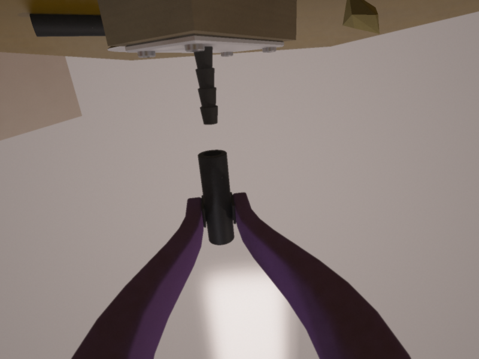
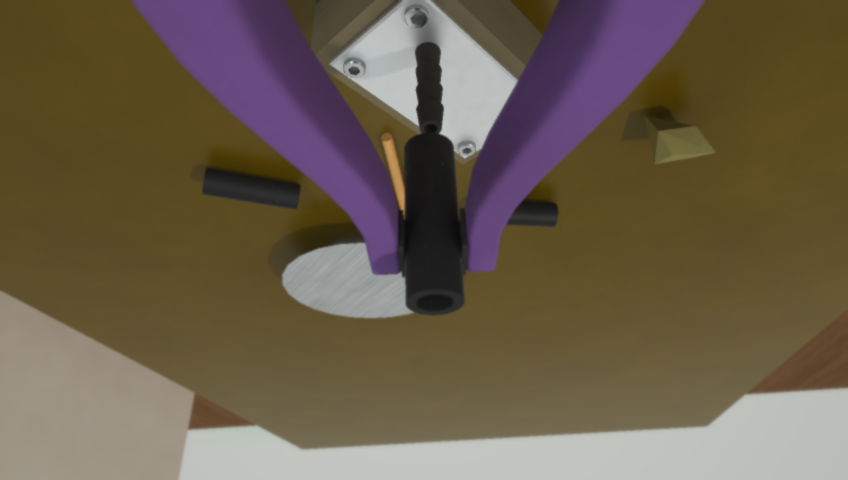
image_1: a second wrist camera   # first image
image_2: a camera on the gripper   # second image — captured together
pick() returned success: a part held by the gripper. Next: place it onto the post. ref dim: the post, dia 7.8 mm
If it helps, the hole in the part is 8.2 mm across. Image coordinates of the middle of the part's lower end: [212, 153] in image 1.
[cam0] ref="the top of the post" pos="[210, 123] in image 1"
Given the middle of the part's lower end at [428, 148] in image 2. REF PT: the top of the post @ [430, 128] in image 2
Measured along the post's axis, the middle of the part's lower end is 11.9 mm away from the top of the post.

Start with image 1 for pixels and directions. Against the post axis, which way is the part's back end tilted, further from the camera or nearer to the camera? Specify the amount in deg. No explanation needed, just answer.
1° nearer
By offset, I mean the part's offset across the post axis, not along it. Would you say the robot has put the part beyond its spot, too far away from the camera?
No
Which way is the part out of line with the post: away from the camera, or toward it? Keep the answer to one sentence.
It is out of line toward the camera.
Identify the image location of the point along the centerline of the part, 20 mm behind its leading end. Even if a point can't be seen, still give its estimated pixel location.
[216, 195]
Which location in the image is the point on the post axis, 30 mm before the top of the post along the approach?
[217, 185]
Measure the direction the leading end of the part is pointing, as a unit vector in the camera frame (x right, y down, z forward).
[-0.07, -0.93, -0.36]
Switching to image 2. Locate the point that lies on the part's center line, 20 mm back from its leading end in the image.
[431, 213]
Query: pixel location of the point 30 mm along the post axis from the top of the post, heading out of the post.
[434, 221]
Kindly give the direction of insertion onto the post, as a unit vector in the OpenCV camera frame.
[-0.02, -0.86, 0.51]
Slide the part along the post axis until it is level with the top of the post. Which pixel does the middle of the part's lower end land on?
[427, 113]
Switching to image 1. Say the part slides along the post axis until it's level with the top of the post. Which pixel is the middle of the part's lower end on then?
[209, 126]
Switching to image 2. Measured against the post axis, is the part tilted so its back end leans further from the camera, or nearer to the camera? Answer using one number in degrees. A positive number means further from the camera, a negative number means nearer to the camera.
-1
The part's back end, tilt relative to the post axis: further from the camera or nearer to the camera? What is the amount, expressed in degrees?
1° nearer
